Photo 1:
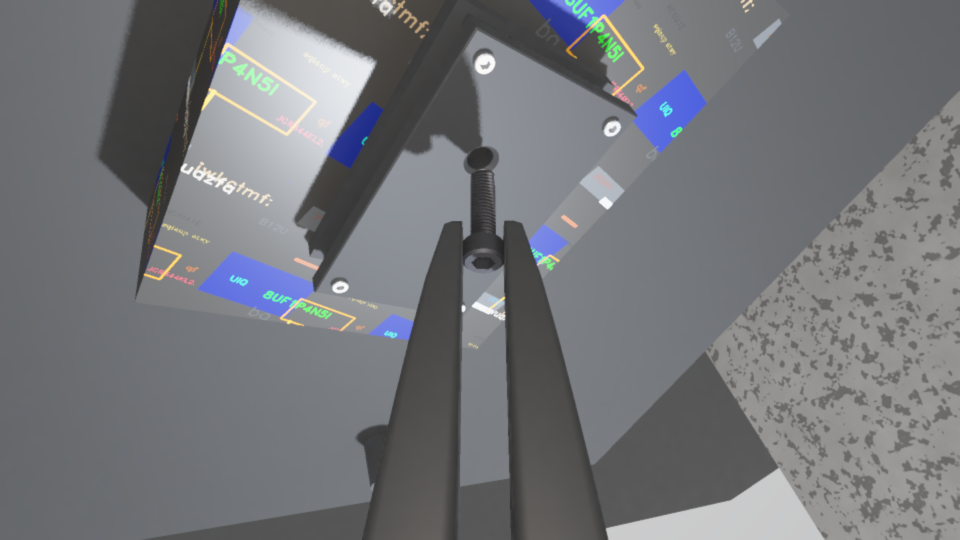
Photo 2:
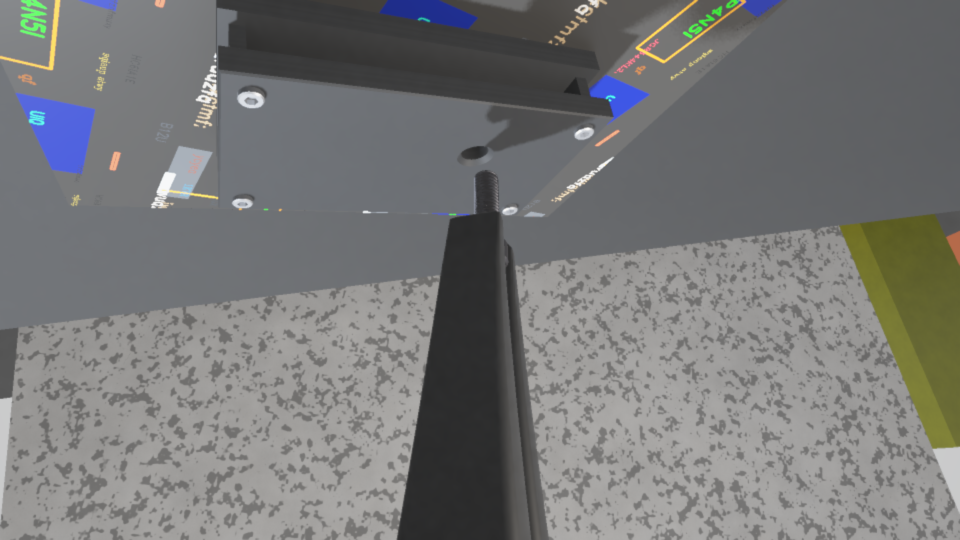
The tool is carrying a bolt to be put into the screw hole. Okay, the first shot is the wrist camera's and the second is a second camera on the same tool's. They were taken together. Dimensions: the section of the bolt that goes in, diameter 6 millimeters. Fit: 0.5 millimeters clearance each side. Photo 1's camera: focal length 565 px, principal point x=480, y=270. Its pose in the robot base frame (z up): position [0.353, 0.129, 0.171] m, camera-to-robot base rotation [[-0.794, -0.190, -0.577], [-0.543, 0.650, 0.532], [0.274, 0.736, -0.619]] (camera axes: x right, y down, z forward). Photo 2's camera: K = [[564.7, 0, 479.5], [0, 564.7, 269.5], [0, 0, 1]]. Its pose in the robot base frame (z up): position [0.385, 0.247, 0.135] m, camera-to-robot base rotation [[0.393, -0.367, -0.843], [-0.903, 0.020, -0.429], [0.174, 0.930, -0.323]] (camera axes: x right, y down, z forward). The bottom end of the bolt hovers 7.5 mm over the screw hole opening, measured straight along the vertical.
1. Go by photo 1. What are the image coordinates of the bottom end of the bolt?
x=482, y=176
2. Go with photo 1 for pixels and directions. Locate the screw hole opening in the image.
x=481, y=161
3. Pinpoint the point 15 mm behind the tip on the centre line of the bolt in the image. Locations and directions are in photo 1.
x=483, y=225
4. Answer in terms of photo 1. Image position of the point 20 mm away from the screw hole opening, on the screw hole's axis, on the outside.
x=505, y=214
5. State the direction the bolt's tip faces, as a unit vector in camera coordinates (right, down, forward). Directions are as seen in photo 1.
[0.00, -0.84, 0.55]
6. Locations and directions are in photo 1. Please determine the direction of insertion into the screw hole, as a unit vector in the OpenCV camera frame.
[-0.27, -0.74, 0.62]
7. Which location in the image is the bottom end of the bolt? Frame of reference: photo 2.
x=486, y=177
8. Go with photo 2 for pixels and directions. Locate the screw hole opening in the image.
x=475, y=156
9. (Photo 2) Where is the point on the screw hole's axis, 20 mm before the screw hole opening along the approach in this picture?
x=489, y=229
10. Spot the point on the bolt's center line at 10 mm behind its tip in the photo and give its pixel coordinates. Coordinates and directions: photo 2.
x=486, y=210
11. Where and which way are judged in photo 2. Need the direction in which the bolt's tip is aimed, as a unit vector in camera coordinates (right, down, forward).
[0.00, -0.84, 0.55]
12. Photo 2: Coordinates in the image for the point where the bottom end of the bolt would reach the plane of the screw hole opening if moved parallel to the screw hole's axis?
x=480, y=151
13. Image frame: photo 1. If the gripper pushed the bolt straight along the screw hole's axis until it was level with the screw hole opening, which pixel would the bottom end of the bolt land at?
x=474, y=157
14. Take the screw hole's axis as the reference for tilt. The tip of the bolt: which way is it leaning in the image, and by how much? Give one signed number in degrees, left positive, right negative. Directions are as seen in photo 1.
-17°
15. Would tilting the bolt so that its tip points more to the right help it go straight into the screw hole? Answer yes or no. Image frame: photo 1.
no
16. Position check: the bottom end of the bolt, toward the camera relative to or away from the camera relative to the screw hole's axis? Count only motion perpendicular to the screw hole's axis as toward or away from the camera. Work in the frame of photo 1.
Toward
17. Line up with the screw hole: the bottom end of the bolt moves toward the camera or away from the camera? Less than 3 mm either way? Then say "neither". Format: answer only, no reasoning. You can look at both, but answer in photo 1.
neither
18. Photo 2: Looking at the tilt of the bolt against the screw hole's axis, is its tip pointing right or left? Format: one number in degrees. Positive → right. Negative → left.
+8
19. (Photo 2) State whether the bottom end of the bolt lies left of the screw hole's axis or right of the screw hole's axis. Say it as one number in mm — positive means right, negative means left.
+2
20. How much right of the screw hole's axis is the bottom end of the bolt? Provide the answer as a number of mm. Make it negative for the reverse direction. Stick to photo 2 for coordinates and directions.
+2
